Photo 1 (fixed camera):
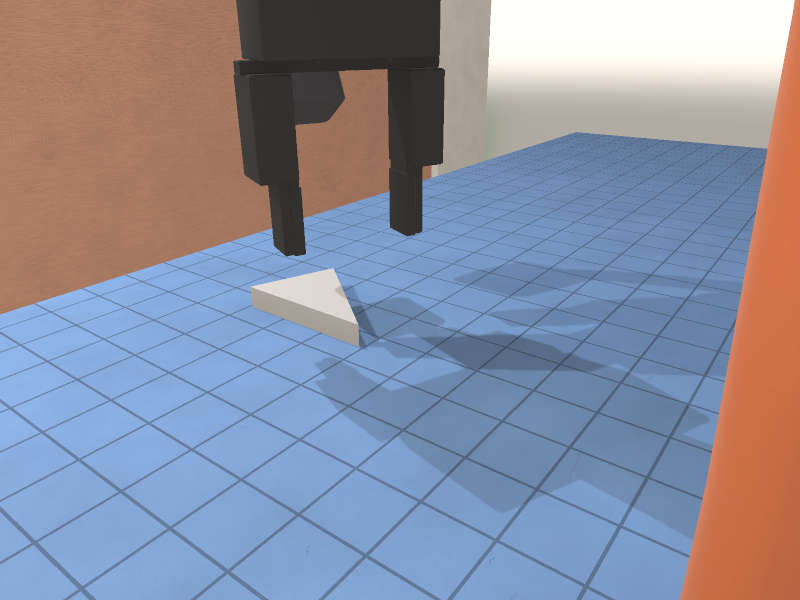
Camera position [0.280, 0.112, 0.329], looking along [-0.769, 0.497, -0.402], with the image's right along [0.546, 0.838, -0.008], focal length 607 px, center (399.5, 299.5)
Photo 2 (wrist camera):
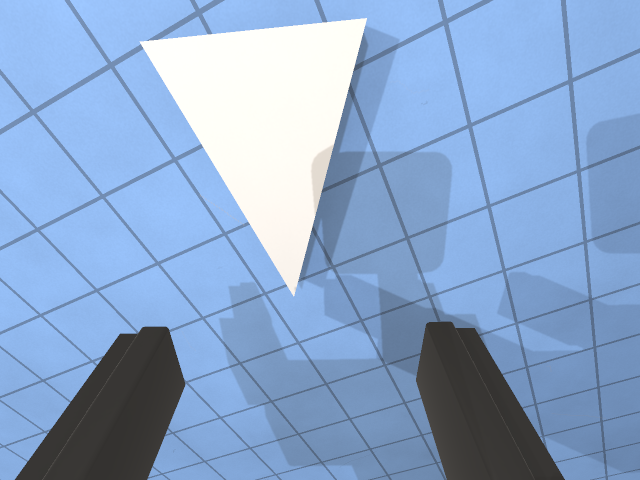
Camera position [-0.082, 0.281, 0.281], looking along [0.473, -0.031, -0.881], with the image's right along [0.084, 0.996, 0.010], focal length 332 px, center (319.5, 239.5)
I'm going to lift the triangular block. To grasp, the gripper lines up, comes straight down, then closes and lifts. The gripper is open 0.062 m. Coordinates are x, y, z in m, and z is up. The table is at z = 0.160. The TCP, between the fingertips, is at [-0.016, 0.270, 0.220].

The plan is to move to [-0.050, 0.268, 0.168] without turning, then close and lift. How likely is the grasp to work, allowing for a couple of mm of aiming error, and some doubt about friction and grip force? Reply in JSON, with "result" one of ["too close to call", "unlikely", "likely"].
{"result": "likely"}

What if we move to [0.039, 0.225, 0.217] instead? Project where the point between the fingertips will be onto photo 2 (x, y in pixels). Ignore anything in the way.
[187, 467]

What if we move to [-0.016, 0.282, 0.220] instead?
[343, 349]
